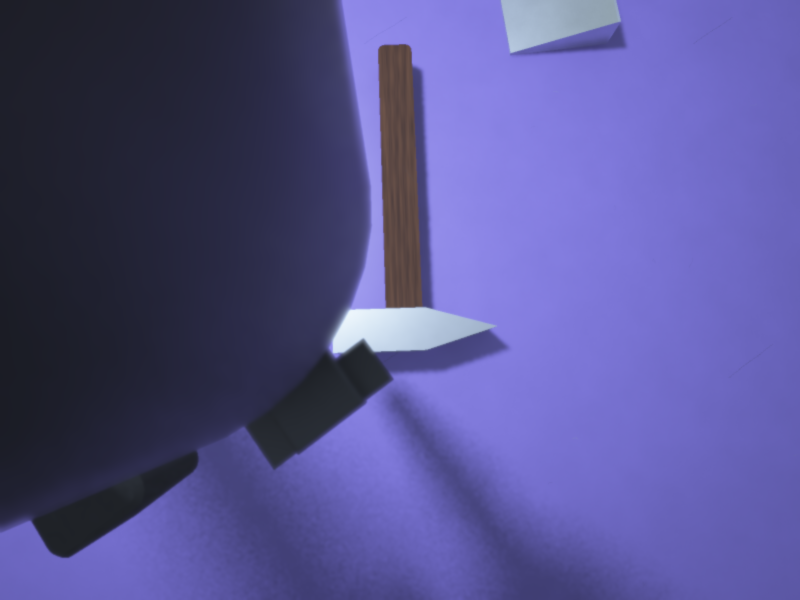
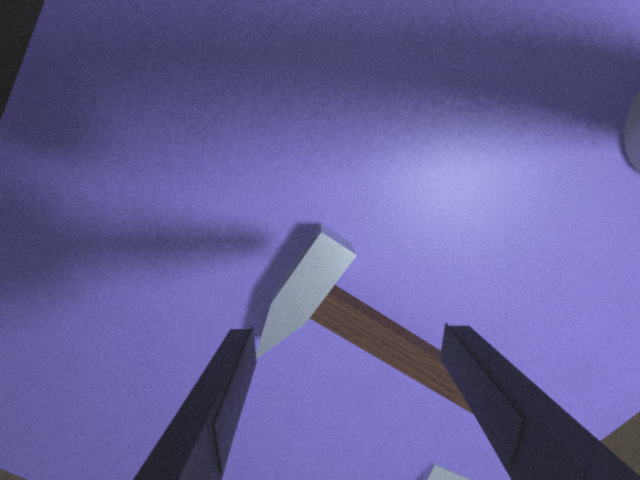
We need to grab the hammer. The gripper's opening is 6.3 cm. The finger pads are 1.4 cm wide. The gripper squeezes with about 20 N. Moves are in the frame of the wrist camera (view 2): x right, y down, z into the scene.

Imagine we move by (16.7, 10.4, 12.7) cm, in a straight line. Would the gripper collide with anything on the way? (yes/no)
no
